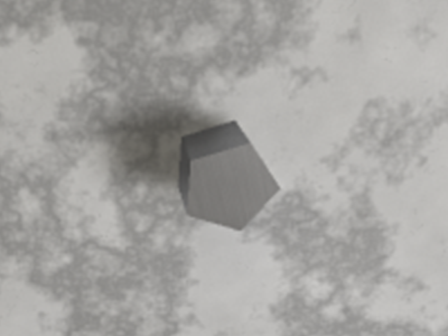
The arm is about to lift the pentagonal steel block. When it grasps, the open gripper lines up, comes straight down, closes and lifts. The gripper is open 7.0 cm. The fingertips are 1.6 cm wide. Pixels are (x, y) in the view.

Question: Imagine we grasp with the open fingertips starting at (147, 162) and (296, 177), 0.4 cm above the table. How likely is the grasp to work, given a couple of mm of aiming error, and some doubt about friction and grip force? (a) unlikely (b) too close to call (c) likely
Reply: c
